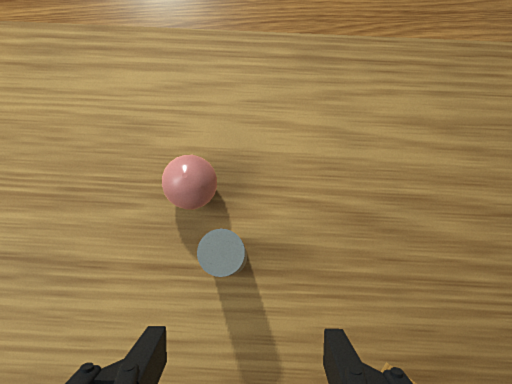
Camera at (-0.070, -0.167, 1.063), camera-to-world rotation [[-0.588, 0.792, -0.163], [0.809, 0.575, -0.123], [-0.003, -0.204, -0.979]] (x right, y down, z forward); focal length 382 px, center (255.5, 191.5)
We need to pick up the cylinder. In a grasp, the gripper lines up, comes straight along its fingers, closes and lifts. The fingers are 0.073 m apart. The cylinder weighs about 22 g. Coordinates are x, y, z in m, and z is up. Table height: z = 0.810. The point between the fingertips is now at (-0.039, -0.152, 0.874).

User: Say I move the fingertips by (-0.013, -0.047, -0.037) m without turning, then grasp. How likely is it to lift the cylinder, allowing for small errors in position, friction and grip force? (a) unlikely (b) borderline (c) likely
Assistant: c
